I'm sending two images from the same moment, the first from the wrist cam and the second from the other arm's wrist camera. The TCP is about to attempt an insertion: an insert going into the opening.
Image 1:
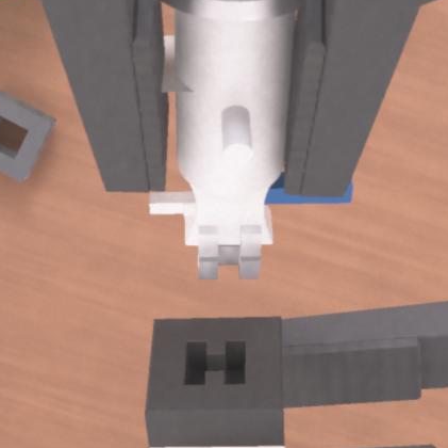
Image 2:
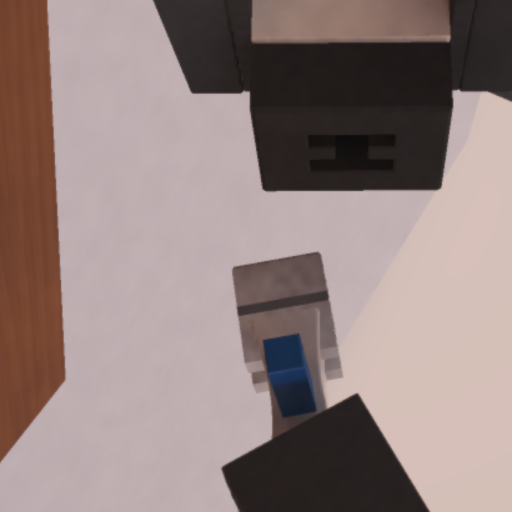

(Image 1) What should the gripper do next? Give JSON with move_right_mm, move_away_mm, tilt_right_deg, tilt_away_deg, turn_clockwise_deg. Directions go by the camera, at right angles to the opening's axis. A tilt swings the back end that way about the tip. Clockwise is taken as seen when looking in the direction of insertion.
{"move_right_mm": -2.5, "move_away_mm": -6.1, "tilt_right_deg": -3, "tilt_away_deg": 9, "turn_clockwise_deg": 3}
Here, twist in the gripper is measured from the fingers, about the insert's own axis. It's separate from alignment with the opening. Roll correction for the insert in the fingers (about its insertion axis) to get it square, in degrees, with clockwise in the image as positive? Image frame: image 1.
3°
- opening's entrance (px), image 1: (215, 361)
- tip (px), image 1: (227, 257)
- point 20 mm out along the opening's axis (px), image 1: (206, 244)
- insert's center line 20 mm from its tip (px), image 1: (231, 144)
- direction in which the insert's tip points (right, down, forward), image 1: [0.00, 0.64, 0.77]
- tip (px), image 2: (280, 276)
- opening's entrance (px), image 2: (351, 154)
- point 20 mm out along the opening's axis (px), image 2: (353, 364)
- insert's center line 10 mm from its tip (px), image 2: (297, 384)
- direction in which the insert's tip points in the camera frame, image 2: [-0.16, -0.87, 0.47]
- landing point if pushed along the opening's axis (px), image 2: (282, 145)
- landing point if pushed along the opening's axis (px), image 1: (232, 328)
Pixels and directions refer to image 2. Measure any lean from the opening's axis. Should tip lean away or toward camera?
toward
